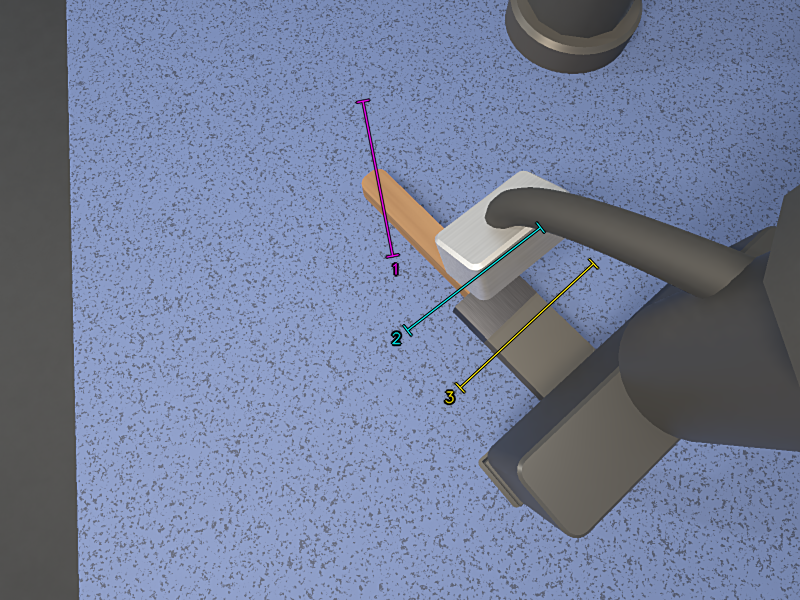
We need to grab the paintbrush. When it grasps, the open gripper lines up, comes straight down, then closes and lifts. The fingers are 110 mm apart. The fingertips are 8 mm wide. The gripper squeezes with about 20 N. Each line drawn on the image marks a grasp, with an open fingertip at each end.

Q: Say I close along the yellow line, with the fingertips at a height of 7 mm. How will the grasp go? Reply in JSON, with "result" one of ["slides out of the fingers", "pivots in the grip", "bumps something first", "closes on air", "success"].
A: {"result": "success"}
